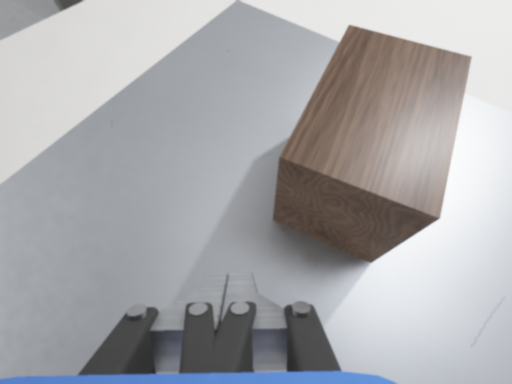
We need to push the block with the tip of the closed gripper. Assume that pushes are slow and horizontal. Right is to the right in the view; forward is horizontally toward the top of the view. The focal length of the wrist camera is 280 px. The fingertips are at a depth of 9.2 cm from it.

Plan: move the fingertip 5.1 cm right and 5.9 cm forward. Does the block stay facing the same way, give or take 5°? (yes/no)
yes

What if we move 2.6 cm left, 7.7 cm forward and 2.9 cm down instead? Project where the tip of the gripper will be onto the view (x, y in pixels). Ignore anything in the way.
(193, 148)

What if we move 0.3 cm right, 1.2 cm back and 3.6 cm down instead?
(243, 330)
